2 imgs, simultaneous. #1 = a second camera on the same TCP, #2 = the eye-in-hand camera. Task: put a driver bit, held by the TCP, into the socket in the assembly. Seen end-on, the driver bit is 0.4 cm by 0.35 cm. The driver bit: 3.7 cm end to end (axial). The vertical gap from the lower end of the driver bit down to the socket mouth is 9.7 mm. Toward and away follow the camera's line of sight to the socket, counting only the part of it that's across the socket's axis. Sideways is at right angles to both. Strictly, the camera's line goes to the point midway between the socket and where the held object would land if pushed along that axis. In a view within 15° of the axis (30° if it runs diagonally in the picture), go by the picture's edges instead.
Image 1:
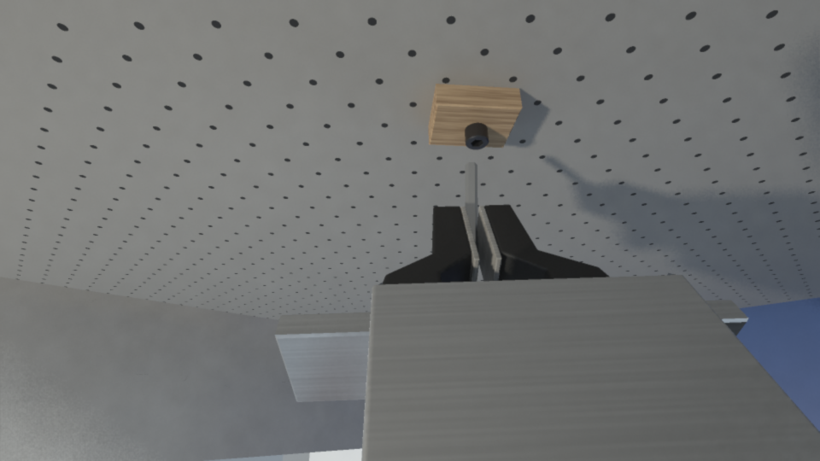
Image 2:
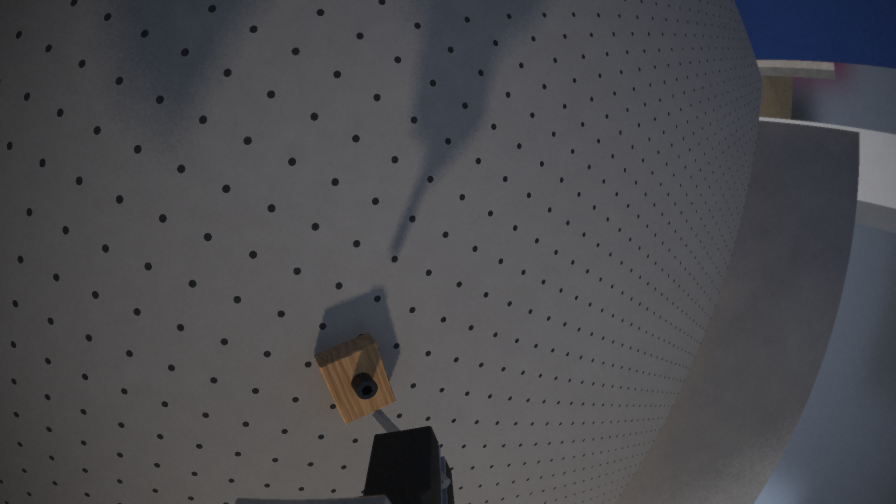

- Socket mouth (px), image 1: x=477, y=143
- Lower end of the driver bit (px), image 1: x=471, y=164
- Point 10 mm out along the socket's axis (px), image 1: x=479, y=167
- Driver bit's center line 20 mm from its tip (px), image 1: x=471, y=219
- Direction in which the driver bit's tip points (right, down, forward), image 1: [0.05, -0.94, 0.33]
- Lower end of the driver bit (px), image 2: x=377, y=413
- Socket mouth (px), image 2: x=367, y=390
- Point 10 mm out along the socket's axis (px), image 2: x=378, y=406
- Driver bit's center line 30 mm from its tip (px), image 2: x=429, y=468
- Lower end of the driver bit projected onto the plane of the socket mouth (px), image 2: x=366, y=398
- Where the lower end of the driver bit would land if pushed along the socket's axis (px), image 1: x=469, y=140

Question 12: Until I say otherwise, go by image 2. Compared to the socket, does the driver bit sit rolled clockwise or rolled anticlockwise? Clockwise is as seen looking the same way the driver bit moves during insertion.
Anticlockwise

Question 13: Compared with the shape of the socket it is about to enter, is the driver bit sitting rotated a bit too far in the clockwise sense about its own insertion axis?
No

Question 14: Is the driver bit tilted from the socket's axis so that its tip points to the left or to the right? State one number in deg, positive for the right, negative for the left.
-5

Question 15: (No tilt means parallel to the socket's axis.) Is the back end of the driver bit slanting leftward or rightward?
It slants rightward.

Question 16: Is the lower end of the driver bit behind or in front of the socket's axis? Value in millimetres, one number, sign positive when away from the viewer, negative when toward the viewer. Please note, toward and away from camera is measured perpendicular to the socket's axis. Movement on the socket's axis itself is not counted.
3

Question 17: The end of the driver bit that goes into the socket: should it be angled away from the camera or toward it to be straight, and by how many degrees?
Away from the camera, 3°

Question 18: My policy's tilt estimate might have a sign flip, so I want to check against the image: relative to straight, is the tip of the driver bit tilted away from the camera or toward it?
The tip is tilted toward the camera.

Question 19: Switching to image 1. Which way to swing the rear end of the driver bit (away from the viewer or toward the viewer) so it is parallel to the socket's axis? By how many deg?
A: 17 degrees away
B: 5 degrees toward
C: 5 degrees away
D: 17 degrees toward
B

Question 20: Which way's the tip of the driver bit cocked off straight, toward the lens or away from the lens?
Toward

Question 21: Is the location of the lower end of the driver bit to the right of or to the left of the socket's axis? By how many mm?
Left, 3 mm

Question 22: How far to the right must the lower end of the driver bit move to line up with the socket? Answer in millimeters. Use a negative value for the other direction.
3
